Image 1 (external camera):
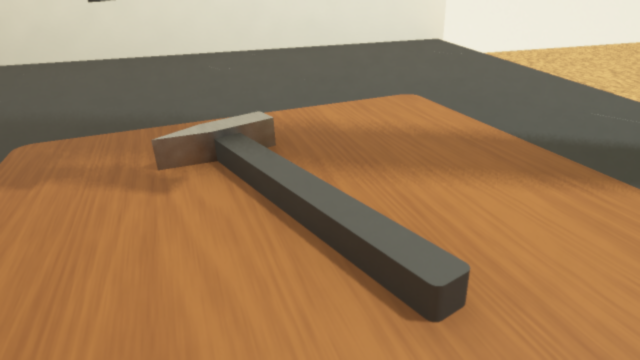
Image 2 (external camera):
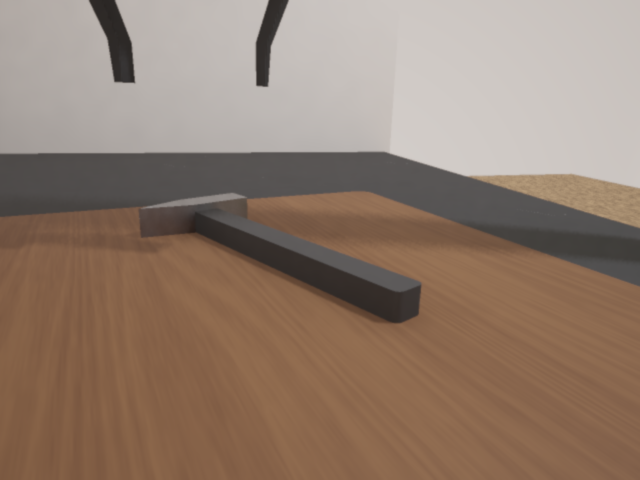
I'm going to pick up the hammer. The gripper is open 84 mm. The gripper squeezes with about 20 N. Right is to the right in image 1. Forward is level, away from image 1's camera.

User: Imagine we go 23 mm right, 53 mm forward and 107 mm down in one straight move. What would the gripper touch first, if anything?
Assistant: The hammer
